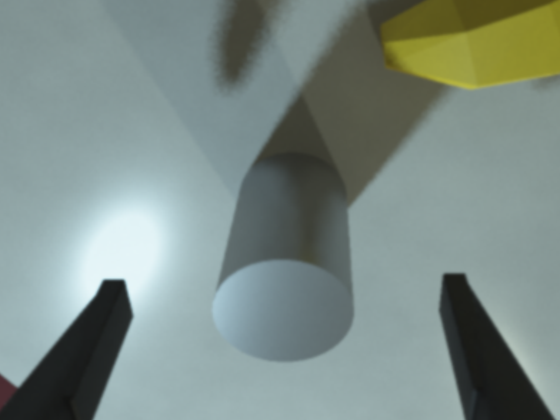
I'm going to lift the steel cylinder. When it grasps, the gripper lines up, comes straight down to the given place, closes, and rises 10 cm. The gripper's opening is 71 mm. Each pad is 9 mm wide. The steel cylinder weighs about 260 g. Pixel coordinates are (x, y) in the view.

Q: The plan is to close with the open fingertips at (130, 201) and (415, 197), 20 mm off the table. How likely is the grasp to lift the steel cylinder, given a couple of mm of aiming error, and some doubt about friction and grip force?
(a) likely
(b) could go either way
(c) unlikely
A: b
